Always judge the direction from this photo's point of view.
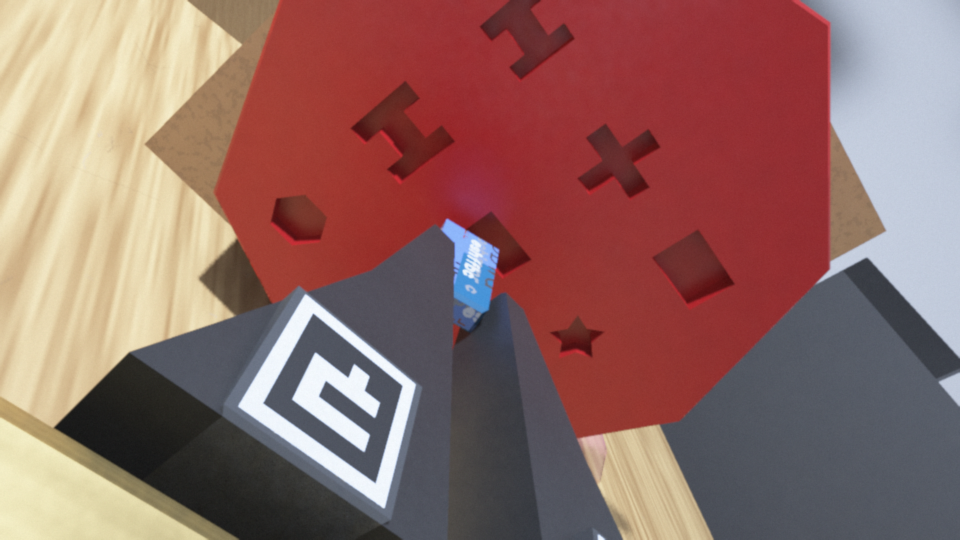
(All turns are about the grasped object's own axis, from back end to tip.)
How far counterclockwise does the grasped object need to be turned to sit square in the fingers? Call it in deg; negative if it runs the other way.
-16
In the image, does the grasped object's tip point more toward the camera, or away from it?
away
